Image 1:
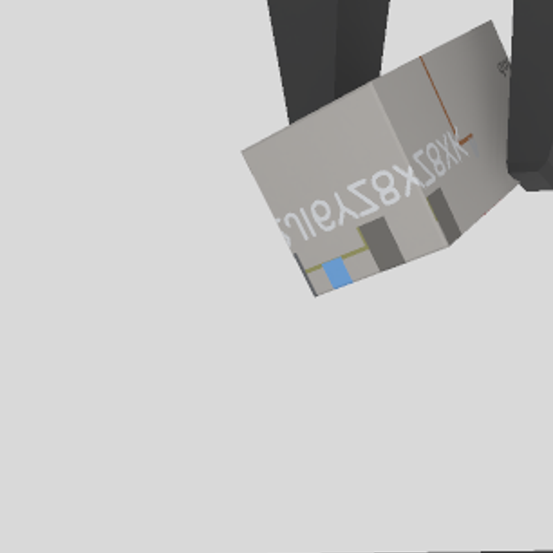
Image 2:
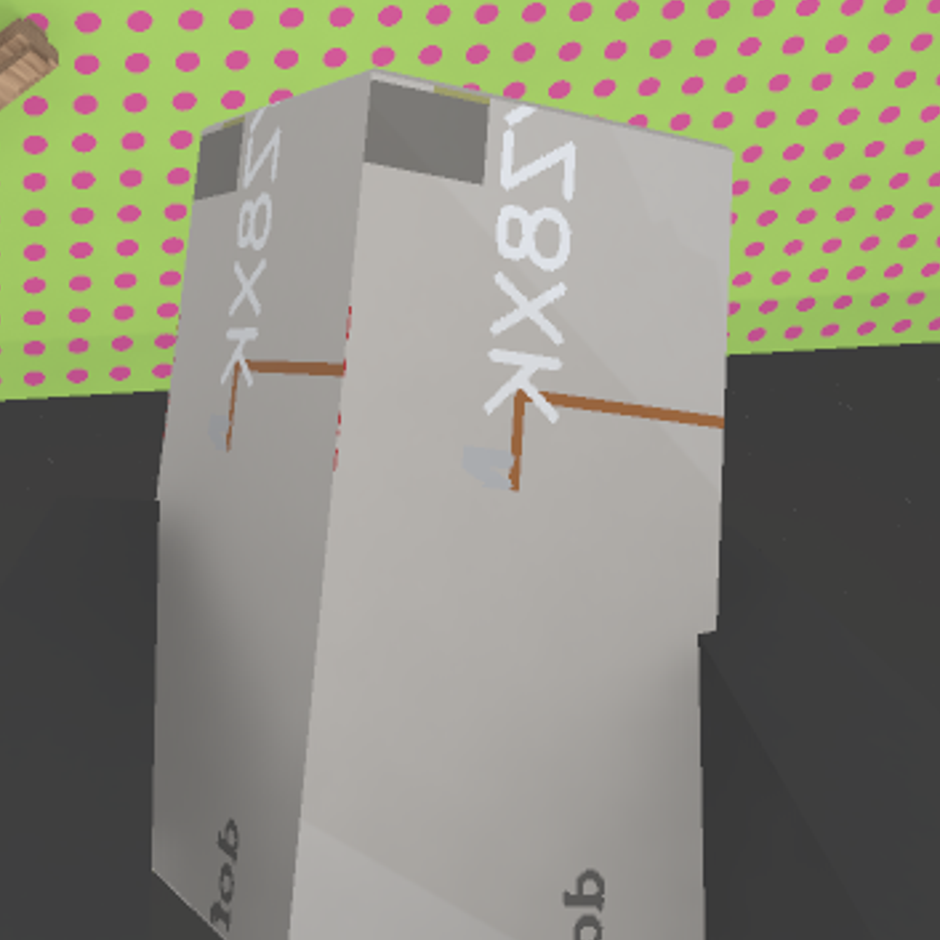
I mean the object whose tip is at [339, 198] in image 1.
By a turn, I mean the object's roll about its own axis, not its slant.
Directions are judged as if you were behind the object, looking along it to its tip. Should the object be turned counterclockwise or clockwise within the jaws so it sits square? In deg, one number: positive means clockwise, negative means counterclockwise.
-20
